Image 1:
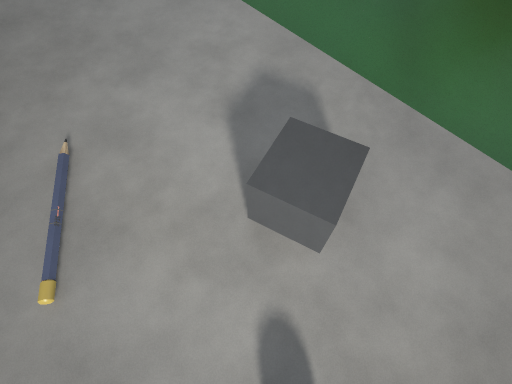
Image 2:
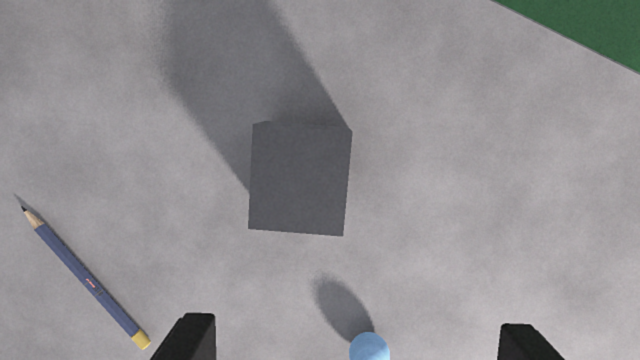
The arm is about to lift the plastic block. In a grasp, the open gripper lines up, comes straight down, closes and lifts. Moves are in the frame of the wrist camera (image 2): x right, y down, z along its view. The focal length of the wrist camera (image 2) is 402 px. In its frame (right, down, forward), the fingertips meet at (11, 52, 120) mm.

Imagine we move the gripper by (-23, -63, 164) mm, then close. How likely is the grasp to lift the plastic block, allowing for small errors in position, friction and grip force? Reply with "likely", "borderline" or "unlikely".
likely

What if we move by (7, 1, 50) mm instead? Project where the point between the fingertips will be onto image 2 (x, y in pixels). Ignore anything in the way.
(361, 306)

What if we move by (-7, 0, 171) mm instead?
(324, 251)

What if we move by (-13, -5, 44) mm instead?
(313, 294)

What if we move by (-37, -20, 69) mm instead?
(264, 247)

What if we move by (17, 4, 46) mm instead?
(386, 317)

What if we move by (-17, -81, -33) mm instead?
(288, 44)
